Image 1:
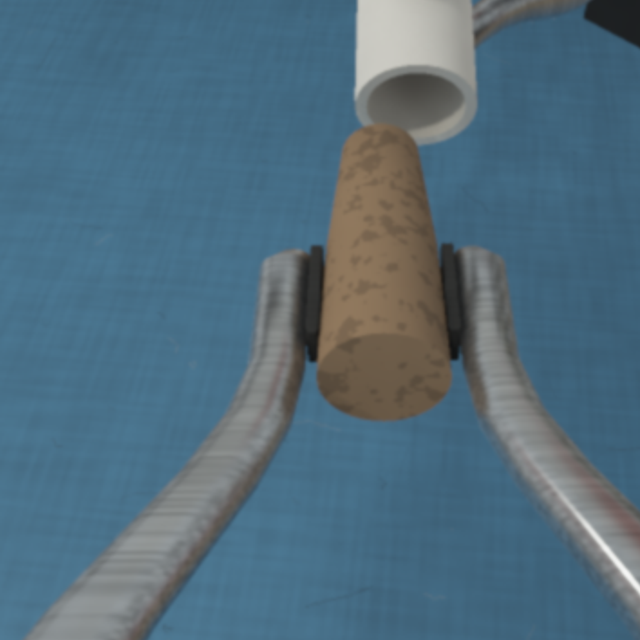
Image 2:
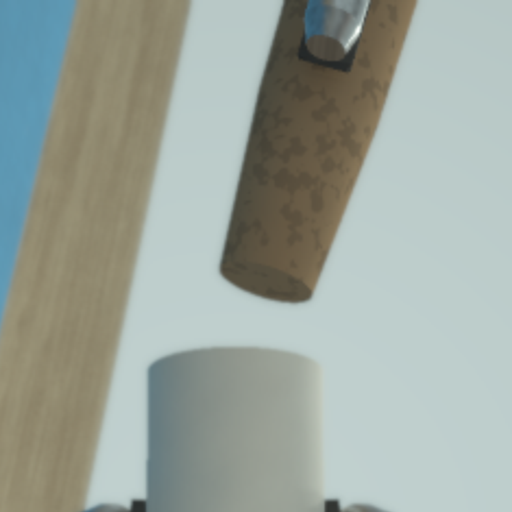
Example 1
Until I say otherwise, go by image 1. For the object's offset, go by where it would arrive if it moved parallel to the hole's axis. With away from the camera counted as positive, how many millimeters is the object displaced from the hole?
-3.4 mm

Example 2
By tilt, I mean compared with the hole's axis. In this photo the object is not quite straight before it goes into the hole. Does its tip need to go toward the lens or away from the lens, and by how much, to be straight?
Toward the lens, 16°

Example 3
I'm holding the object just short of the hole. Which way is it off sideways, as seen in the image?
Left.
